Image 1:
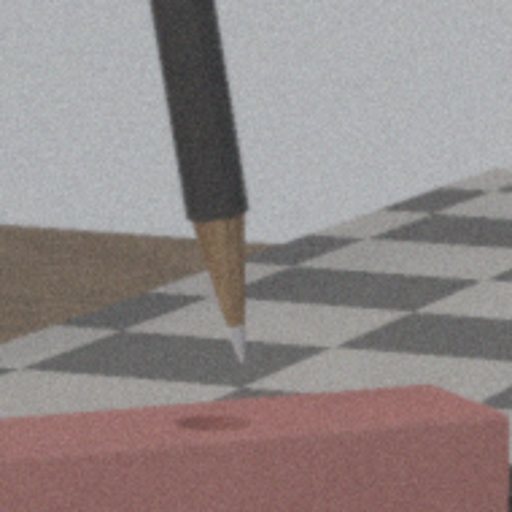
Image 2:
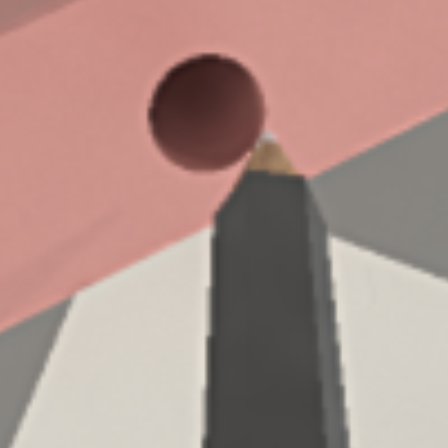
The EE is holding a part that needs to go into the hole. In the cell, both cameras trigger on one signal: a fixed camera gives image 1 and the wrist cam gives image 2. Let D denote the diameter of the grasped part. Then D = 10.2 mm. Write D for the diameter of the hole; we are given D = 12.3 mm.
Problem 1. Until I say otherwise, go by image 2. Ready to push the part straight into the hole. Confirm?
Not yet. Tilt the part's tail end 10° to the right and 2° toward the top of the picture, pivoting on its leading end. Move the part 4 mm to the left. Then guide it straight in.
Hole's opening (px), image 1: x=213, y=422
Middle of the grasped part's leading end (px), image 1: x=242, y=360
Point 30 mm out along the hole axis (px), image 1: x=215, y=237
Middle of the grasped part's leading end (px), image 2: x=267, y=136
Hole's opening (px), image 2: x=207, y=113
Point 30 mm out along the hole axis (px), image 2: x=257, y=199
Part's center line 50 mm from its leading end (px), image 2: x=273, y=343
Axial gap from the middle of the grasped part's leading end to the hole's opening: 10 mm
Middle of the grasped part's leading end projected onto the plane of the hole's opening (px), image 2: x=250, y=110
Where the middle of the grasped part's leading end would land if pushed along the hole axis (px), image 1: x=241, y=422

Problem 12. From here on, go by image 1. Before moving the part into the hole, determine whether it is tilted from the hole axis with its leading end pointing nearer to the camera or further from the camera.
Further

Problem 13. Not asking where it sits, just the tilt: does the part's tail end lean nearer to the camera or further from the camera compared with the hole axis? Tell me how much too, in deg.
Nearer, 2°
